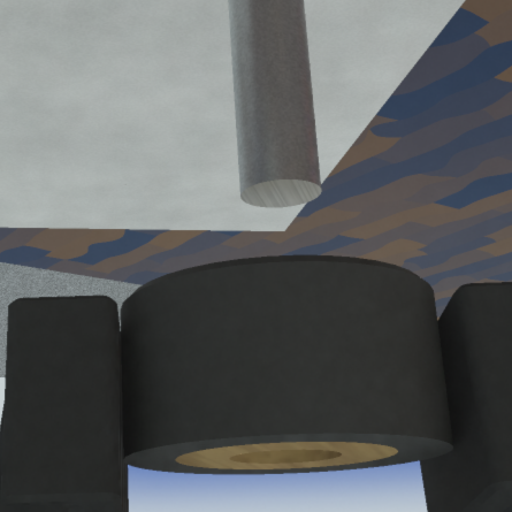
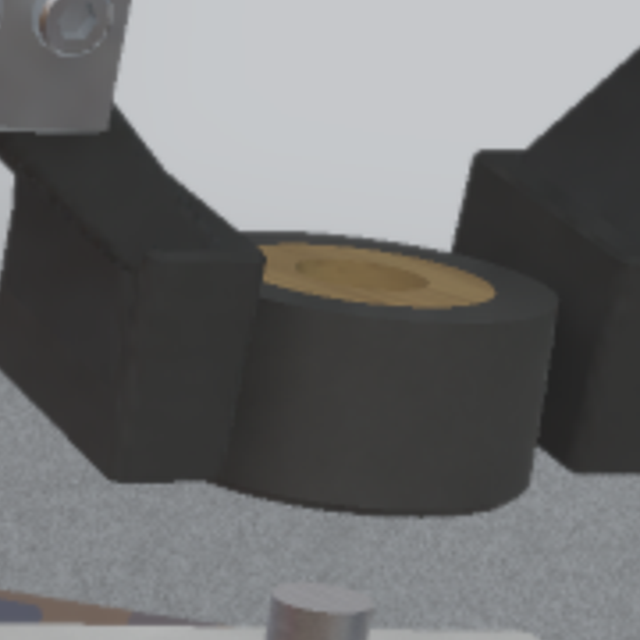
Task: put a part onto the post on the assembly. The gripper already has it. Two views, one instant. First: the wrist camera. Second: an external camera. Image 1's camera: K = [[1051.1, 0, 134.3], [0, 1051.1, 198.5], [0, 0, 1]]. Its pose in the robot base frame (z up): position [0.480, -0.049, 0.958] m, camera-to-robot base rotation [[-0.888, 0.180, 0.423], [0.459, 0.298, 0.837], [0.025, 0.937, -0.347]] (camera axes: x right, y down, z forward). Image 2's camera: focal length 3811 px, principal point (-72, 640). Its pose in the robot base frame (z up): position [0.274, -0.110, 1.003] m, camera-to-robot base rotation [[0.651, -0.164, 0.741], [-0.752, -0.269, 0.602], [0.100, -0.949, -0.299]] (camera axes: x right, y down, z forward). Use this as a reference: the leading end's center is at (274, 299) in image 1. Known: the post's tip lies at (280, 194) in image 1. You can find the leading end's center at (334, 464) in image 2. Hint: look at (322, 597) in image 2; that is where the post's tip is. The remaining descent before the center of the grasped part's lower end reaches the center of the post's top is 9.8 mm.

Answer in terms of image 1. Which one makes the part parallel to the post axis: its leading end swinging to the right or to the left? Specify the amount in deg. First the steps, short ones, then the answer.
Leading end at (274, 299)
10 mm back along its center line: (281, 403)
If it were straight, that would be at (281, 403)
The difference has a component of 0.2 px to the left
At about 10.84 px/mm, that's 0.2 / 10.84 = 0.0 mm
Its back end leans asin(0.0 / 10) = 0° that way
Answer: 0 deg
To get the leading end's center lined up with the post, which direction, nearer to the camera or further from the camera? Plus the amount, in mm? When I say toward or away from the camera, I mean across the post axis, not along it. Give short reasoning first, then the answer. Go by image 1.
Image 1: leading end at (274, 299), post at (280, 194)
Image 2: leading end at (334, 464), post at (322, 597)
Let g be the gap along the axis, d the offset away from image 1's camera, and s the offset to the right in image 1
s ≈ -1.4 mm
In image 1 it looks 10.0 mm out along the axis: 0.94 g + 0.34 d = 10.0
In image 2 it looks -0.4 mm across the axis (right is positive): -0.62 d - 0.79 s = -0.4
Solving: g = 9.8 mm, d = 2.4 mm
Answer: 2.4 mm nearer
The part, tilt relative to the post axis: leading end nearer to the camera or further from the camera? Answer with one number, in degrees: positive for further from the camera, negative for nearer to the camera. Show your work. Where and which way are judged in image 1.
If it were straight, the part would be seen about 75° from end-on
It's seen about 75° from end-on
Its back end leans 75 - 75 = 0°
Answer: 0
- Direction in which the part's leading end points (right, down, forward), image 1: [-0.02, -0.94, 0.35]
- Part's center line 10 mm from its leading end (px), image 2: (352, 337)
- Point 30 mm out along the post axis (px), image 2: (375, 211)
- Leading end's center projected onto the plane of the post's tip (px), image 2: (318, 586)
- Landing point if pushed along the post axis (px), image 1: (267, 203)
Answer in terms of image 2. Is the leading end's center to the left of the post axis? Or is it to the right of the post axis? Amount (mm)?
0.4 mm left
